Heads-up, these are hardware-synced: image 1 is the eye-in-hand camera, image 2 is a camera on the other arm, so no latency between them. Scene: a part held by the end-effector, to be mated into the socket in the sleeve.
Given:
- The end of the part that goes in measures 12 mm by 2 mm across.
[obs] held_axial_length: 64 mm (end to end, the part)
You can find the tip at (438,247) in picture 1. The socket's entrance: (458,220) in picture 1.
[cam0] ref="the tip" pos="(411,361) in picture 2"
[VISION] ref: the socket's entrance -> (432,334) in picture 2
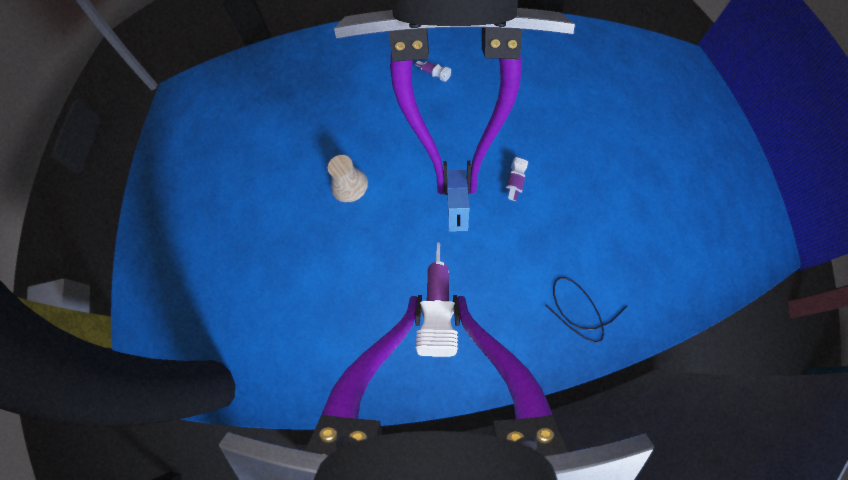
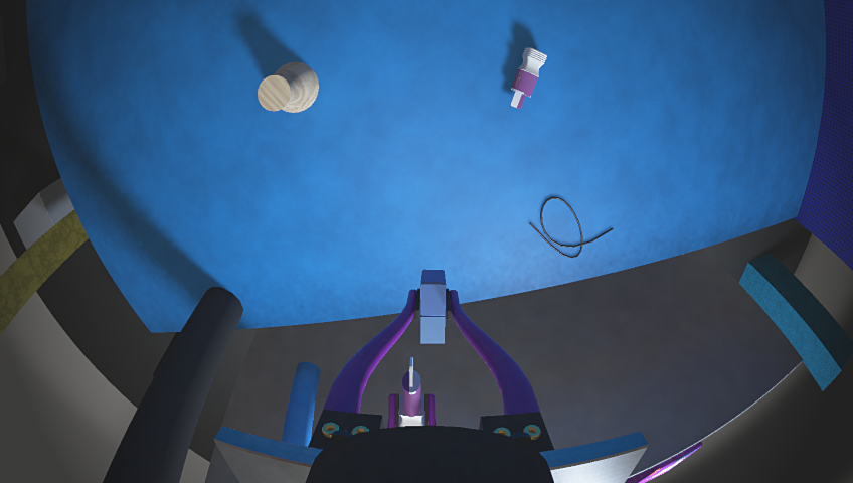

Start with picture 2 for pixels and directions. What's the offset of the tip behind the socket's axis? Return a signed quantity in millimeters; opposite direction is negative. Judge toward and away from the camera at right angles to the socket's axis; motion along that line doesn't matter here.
0
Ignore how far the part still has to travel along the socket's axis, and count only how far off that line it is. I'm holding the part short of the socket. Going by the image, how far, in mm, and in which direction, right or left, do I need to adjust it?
13 mm, right
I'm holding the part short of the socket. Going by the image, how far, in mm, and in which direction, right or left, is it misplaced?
13 mm, left
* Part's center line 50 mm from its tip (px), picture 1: (437,327)
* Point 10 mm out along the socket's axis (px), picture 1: (459,233)
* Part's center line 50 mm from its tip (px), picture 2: (412,415)
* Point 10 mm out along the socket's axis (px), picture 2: (432,348)
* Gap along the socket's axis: 20 mm
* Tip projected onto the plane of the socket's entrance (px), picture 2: (410,333)
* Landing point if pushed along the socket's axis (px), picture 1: (438,221)
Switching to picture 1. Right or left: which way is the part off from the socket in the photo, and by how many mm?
Left, 13 mm
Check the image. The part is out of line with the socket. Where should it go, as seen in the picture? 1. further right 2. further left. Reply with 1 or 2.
1
